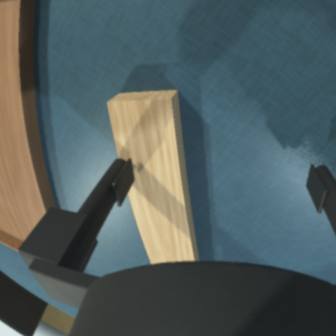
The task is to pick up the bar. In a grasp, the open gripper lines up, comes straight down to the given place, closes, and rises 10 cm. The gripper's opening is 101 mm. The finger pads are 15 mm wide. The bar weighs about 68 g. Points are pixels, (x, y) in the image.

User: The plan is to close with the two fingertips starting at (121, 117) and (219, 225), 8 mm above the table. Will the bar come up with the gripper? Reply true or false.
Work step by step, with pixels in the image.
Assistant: Way in: a finger hits the bar at (112, 125).
Answer: false
